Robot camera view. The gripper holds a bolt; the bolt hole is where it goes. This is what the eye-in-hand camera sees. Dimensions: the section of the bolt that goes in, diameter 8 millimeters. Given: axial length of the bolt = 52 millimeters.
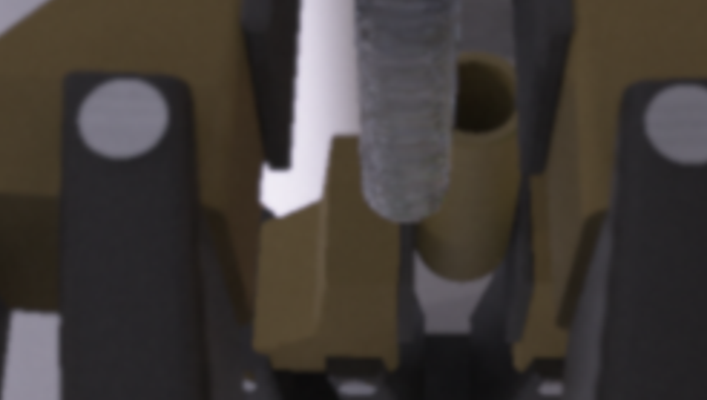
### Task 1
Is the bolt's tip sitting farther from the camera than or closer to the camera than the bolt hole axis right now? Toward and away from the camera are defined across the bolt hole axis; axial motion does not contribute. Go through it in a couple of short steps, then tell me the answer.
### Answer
Tip at (405, 185), bolt hole at (475, 97)
Gap along the axis ≈ 2.2 mm
Pushed straight in, it lands at (405, 195)
Its miss has a component of 101.5 px closer to the camera
Scale that way ≈ 9.19 px/mm
Offset = 101.5 / 9.19 = 11.0 mm
Answer: Closer
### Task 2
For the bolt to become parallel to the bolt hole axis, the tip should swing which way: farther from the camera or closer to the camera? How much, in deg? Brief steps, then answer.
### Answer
If it were straight, the bolt would be seen about 26° from end-on
It's seen about 26° from end-on
Its rear end leans 26 - 26 = 0°
Answer: 0°
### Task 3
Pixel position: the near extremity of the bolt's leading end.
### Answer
(402, 222)
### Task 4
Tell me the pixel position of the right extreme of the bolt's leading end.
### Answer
(447, 187)
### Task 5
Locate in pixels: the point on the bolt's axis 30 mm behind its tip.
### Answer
(407, 9)
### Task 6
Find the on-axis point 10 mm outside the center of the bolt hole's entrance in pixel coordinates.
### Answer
(480, 43)
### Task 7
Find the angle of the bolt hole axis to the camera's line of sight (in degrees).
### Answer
30°
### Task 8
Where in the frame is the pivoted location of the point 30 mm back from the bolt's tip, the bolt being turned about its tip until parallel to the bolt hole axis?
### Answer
(407, 9)
